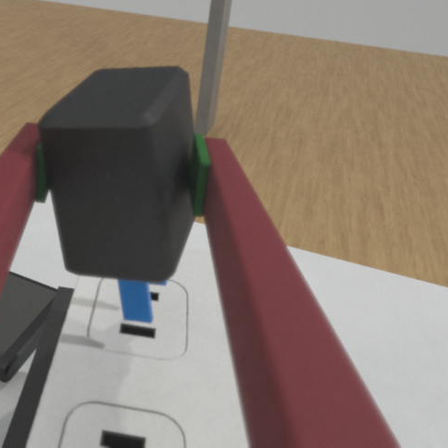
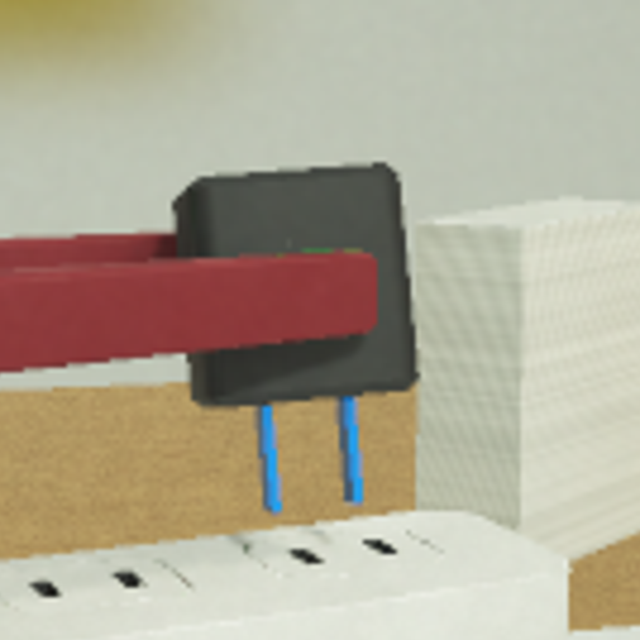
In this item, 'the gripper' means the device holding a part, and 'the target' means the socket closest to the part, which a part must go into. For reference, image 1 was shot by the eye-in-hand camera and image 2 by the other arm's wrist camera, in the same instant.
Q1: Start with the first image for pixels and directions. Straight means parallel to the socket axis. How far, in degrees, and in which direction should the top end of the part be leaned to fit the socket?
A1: 12° to the right
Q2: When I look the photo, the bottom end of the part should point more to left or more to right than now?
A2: left
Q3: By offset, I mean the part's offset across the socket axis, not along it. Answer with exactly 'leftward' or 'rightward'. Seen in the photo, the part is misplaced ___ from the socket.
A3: rightward
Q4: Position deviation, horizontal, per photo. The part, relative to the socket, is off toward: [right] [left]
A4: Right
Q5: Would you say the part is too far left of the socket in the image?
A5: No
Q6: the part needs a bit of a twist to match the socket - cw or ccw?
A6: ccw
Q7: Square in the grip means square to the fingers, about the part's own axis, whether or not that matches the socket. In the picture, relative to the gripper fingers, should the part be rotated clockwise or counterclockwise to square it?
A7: It should be rotated counterclockwise.
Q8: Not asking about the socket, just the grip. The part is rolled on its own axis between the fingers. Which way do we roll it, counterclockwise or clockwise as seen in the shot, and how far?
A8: Counterclockwise, 16°
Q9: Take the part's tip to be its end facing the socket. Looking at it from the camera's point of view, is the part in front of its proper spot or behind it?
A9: front
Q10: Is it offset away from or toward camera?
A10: Toward
